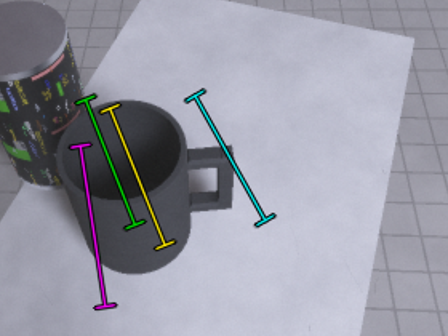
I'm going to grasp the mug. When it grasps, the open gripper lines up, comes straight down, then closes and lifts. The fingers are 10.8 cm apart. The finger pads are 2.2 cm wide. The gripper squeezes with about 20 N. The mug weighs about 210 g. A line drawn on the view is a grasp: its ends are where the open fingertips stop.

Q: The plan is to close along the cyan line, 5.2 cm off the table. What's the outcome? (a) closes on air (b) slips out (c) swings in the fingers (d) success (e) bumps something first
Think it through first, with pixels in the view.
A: Open fingertips: (195, 95) and (265, 220)
Way in: clear.
The fingers overlap it by 2.5 cm from their tips.
Width at the pads: 1.2 cm
Once gripped, the pads press on it head-on.
Weight: about 210 g
Center of mass: (140, 194), 5.6 cm horizontally from the middle of where it's gripped
The pads can hold that.
Answer: d
